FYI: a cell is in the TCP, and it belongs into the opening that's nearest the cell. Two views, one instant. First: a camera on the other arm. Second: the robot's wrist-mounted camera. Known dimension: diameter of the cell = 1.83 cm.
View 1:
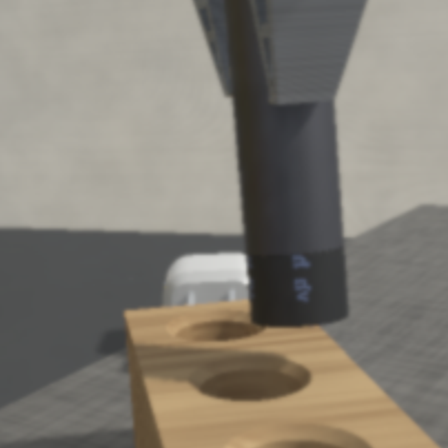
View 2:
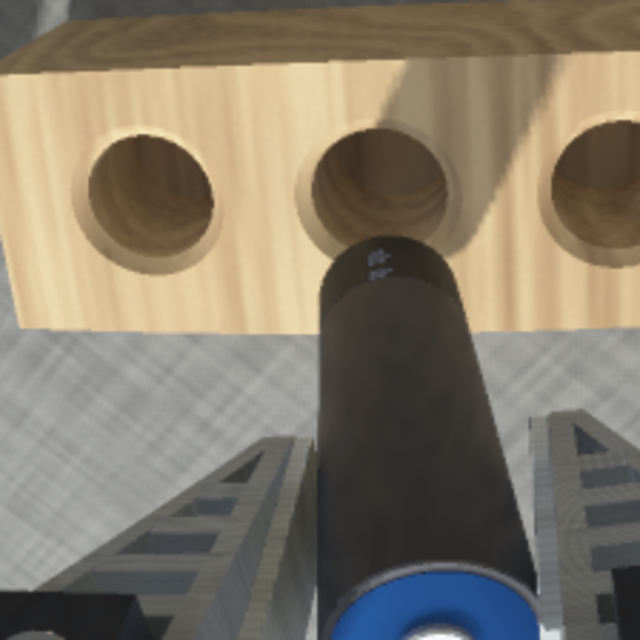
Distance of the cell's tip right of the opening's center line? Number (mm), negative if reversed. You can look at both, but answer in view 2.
4.2
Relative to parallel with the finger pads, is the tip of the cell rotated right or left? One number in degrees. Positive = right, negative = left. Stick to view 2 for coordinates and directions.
-8
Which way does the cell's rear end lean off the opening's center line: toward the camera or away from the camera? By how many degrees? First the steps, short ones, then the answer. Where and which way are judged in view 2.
Tip at (388, 298)
50 mm back along its center line: (419, 535)
If it were straight, that would be at (342, 545)
The difference has a component of 21.6 px toward the camera
At about 8.31 px/mm, that's 21.6 / 8.31 = 2.6 mm
Its rear end leans asin(2.6 / 50) = 3° that way, so its tip points away from the camera
So: toward, 3 degrees
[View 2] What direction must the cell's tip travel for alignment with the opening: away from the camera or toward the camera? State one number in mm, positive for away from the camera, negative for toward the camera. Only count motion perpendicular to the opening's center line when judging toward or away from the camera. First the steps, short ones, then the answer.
View 2: tip at (388, 298), opening at (377, 198)
View 1: tip at (299, 319), opening at (249, 377)
Let g be the gap along the axis, d the offset away from view 2's camera, and s the offset to the right in view 2
s ≈ 4.2 mm
In view 2 it looks 12.3 mm out along the axis: 0.38 g + 0.92 d - 0.03 s = 12.3
In view 1 it looks 10.4 mm out along the axis: 0.93 g - 0.02 d + 0.37 s = 10.4
Solving: g = 9.7 mm, d = 9.5 mm
So: -9.5
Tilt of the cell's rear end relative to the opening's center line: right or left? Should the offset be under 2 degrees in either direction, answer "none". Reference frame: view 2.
right
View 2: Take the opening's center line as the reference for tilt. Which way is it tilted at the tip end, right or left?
left
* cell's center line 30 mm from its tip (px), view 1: (287, 157)
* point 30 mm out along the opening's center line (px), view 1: (243, 218)
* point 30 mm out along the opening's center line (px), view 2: (352, 299)
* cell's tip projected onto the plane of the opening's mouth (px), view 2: (394, 266)
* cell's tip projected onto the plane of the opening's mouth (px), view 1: (300, 368)
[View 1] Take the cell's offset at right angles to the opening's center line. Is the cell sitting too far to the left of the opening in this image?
No
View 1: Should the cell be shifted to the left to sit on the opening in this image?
Yes
